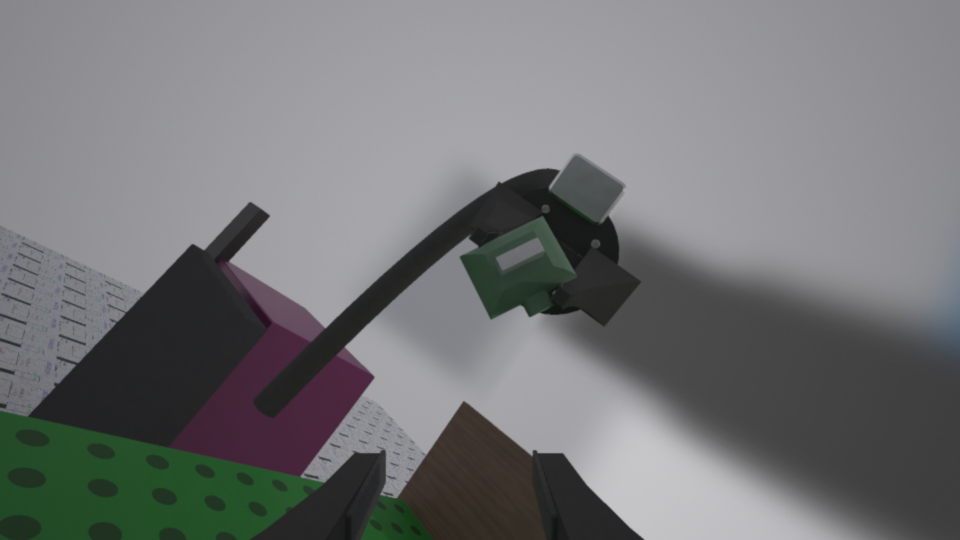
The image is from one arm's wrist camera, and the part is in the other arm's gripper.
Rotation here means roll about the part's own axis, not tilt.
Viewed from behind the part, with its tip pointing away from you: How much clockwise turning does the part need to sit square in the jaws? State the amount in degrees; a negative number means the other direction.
+25

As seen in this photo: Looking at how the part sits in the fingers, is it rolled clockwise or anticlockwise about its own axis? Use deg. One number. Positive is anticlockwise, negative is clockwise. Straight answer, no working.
-25

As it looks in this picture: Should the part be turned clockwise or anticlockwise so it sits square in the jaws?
anticlockwise

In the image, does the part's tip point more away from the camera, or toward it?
toward

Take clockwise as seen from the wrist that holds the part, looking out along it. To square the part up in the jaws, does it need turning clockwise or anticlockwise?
clockwise
